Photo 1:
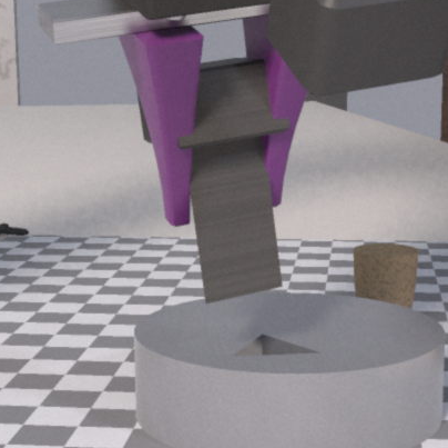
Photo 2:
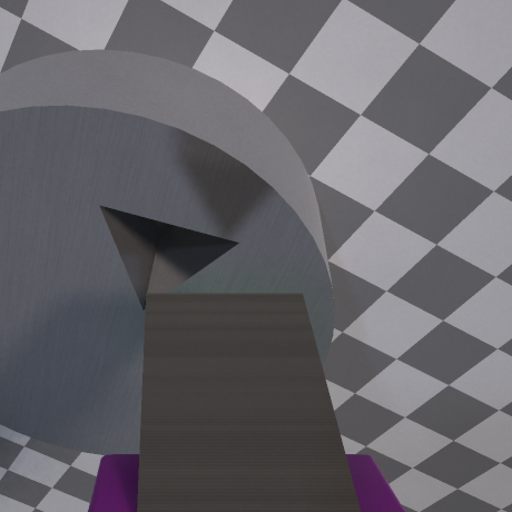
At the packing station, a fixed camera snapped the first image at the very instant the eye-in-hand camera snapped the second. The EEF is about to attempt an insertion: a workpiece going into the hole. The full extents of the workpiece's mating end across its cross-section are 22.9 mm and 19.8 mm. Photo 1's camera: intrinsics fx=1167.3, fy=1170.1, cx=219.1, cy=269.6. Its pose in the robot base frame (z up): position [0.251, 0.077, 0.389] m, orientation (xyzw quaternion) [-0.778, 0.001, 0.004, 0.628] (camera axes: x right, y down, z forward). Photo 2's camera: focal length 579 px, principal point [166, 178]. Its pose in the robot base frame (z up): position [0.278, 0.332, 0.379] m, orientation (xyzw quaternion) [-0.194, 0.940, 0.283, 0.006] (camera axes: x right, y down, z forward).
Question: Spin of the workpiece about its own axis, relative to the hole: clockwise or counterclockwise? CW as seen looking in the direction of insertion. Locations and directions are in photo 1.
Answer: Counterclockwise
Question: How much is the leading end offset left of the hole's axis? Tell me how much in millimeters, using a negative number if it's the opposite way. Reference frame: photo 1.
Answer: +10
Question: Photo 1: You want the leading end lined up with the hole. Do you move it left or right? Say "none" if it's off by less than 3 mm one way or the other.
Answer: Right
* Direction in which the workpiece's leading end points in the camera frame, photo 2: [0.00, -0.56, 0.83]
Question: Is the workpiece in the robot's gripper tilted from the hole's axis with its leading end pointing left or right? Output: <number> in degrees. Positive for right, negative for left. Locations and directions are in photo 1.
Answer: +7
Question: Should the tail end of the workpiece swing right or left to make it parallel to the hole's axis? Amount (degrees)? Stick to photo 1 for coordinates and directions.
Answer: 7 deg right
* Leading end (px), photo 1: [235, 291]
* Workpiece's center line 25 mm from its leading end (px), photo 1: [223, 202]
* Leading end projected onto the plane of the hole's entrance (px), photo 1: [235, 354]
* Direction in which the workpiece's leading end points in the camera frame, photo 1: [0.13, 0.97, 0.22]
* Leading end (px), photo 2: [221, 324]
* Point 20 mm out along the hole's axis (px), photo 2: [143, 337]
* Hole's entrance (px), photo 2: [160, 255]
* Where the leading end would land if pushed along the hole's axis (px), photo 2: [226, 248]
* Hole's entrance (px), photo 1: [271, 347]
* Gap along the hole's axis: 18 mm
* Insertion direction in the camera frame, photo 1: [0.01, 0.98, 0.21]
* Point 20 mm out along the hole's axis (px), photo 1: [271, 279]
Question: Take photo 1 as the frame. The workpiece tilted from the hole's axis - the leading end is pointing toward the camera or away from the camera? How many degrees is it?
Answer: 1 deg away
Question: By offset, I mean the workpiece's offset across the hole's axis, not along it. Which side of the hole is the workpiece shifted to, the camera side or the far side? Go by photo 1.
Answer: The camera side, 7 mm.
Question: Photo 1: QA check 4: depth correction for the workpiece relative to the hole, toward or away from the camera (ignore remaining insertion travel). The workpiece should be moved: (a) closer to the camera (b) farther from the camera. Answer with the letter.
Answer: b
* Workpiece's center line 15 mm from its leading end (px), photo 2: [230, 412]
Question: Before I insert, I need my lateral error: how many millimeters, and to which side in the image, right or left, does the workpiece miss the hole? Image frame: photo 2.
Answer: 12 mm, right
